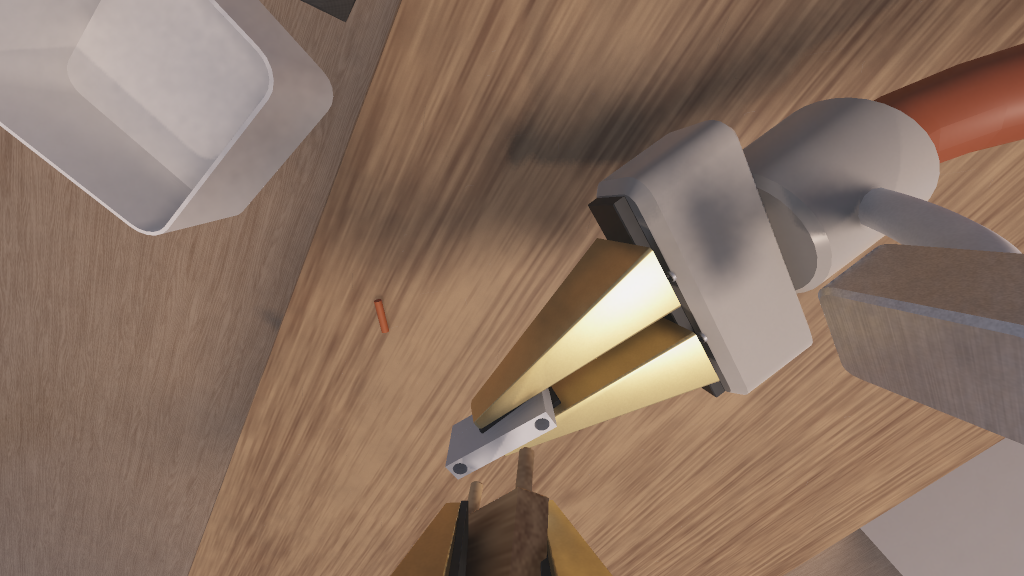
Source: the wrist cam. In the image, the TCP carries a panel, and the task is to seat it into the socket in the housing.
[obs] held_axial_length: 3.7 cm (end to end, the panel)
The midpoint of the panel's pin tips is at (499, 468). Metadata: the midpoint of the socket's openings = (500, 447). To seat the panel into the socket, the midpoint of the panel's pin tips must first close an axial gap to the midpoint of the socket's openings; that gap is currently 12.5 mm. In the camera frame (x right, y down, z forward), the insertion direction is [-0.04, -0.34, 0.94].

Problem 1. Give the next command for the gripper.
Swing the panel's back end 8.9° to the right and 20.4° toward the viewer, pivoting on its leading end. Twist it 27.2° clockwise, as seen from its back end. Shift the panel 0.0025 m away from the viewer. Then slide it straight in.
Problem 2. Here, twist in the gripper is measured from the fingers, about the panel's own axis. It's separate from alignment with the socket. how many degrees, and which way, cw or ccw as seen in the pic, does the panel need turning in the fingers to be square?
27.4° ccw
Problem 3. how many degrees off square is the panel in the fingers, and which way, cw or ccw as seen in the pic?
27.4° cw
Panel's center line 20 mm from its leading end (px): (490, 531)
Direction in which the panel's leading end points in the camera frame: [0.12, -0.64, 0.76]
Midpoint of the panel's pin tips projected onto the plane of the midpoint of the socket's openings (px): (499, 442)
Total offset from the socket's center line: 0.0025 m
